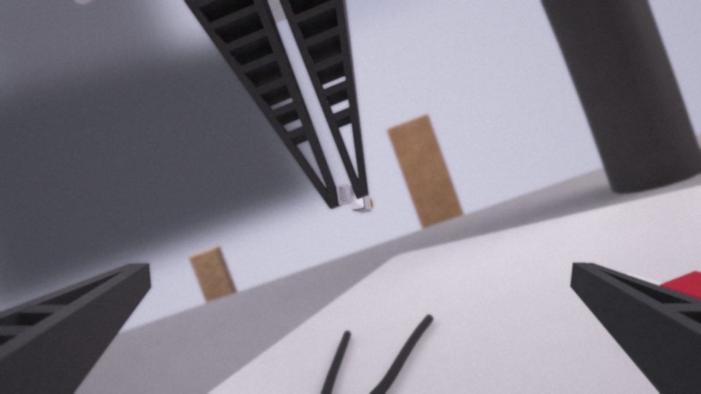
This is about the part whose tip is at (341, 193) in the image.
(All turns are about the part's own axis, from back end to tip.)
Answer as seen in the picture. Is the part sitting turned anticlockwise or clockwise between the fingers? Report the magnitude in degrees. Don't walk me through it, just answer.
13° clockwise
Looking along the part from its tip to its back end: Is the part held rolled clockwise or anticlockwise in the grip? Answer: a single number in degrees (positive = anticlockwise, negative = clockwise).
-13
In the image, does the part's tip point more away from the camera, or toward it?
Toward
